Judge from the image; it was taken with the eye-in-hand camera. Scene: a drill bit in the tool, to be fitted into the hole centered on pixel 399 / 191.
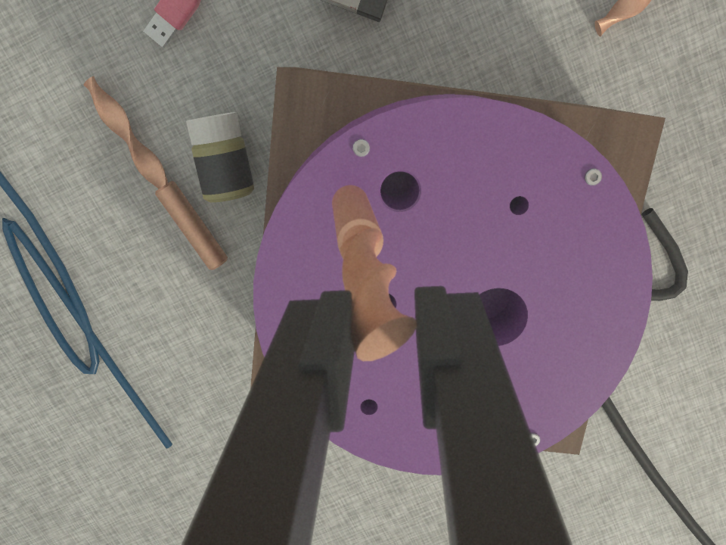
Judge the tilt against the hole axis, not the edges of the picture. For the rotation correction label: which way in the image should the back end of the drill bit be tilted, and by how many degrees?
Left, 3°
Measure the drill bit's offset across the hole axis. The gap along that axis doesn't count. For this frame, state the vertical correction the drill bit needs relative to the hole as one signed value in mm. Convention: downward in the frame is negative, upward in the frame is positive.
+1.0 mm
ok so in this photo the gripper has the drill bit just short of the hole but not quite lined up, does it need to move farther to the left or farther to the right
farther to the right
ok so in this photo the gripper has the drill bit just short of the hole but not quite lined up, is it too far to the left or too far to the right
too far to the left
